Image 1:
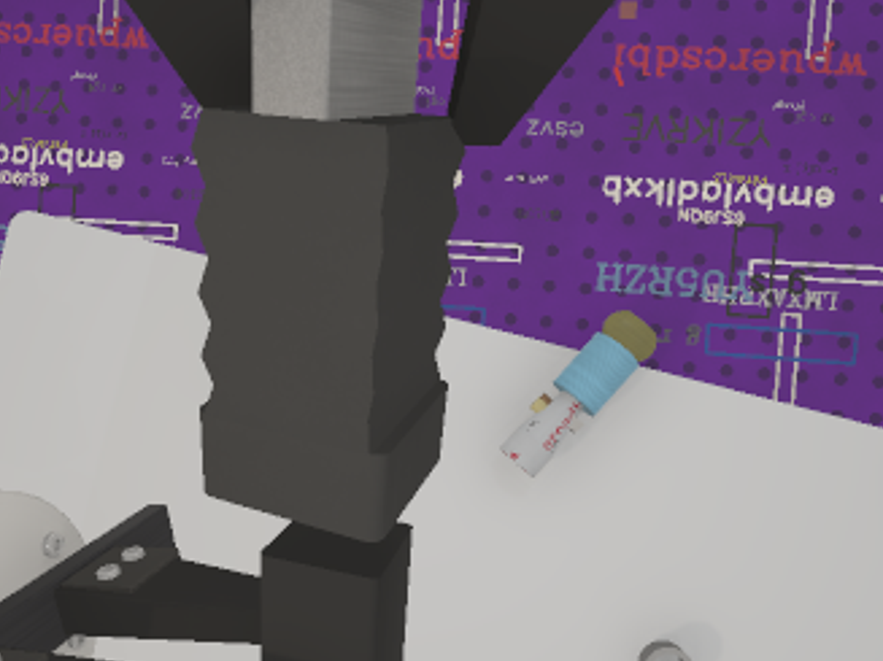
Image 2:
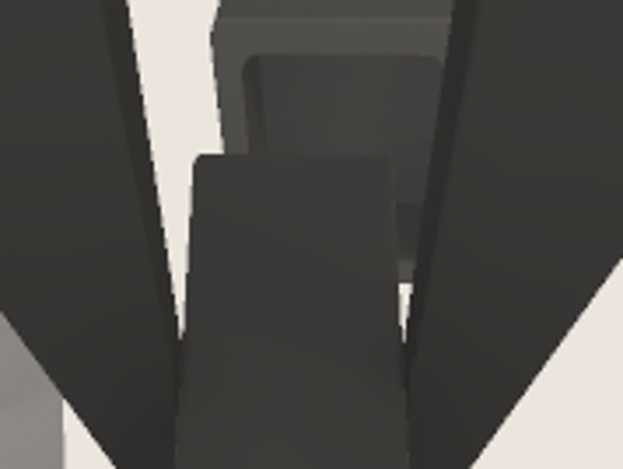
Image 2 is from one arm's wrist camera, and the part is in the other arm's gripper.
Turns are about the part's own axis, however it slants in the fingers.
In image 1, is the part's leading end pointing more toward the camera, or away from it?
away

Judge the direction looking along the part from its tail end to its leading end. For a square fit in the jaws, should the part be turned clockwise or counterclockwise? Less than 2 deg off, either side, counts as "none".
counterclockwise
